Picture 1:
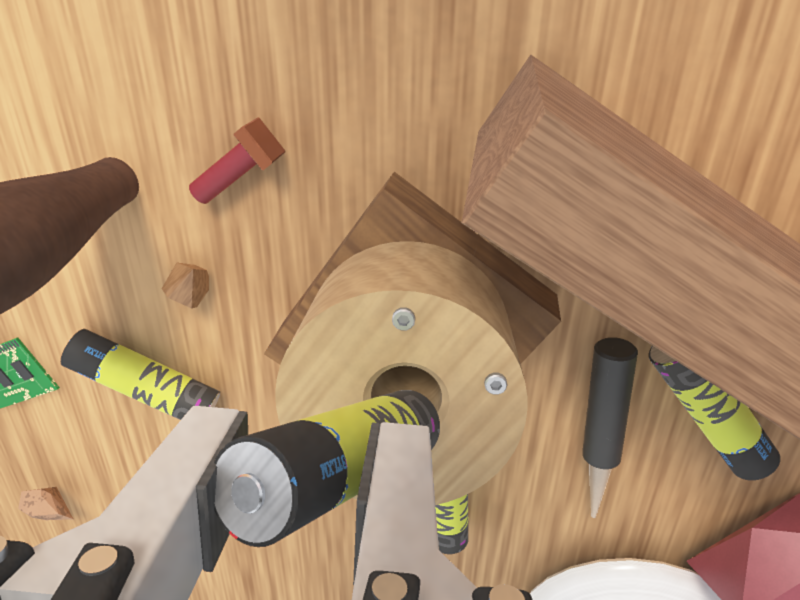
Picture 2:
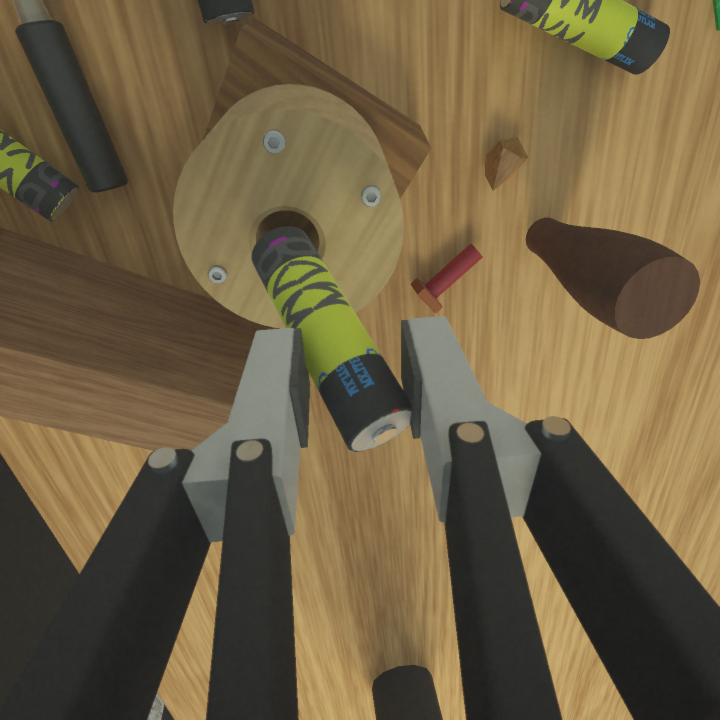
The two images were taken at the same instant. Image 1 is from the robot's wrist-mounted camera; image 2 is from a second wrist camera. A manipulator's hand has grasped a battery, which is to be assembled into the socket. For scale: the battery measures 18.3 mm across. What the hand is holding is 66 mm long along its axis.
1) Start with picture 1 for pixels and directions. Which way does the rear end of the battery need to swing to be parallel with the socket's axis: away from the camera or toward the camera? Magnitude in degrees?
Away, 21 deg

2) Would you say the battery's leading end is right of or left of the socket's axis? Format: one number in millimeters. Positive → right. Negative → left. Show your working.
Tip at [408, 423], socket at [406, 401]
Gap along the axis ≈ 8.4 mm
Pushed straight in, it lands at [410, 406]
Its miss has a component of 4.7 px right
Scale that way ≈ 3.58 px/mm
Offset = 4.7 / 3.58 = 1.3 mm
Final answer: +1.3

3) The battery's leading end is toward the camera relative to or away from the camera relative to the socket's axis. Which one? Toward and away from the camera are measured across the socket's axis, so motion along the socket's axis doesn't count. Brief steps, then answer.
Picture 1: tip at [408, 423], socket at [406, 401]
Picture 2: tip at [280, 250], socket at [287, 243]
Let g be the gap along the axis, d the offset away from picture 1's camera, and s the offset to the right in picture 1
s ≈ 1.3 mm
In picture 1 it looks 5.9 mm out along the axis: 0.53 g + 0.85 d - 0.01 s = 5.9
In picture 2 it looks 2.3 mm out along the axis: 0.42 g - 0.88 d + 0.24 s = 2.3
Solving: g = 8.4 mm, d = 1.7 mm
Final answer: Away

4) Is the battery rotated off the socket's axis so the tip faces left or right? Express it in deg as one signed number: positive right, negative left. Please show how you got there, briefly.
Tip at [408, 423]
50 mm back along its center line: [302, 469]
If it were straight, that would be at [395, 574]
The difference has a component of 102.8 px left
At about 5.3 px/mm, that's 102.8 / 5.3 = 19.4 mm
Its rear end leans asin(19.4 / 50) = 23° that way, so its tip points right
Final answer: +23
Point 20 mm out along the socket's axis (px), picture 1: [401, 443]
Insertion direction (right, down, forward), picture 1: [0.06, -0.38, 0.92]
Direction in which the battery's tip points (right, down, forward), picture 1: [0.41, 0.01, 0.91]
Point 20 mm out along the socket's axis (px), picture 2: [282, 273]
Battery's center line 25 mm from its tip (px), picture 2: [314, 310]
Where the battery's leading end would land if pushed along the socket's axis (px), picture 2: [282, 239]

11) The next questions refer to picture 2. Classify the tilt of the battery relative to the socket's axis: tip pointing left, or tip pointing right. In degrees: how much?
Left, 28 deg

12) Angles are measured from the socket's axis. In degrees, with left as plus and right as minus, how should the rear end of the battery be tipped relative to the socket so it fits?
+28°
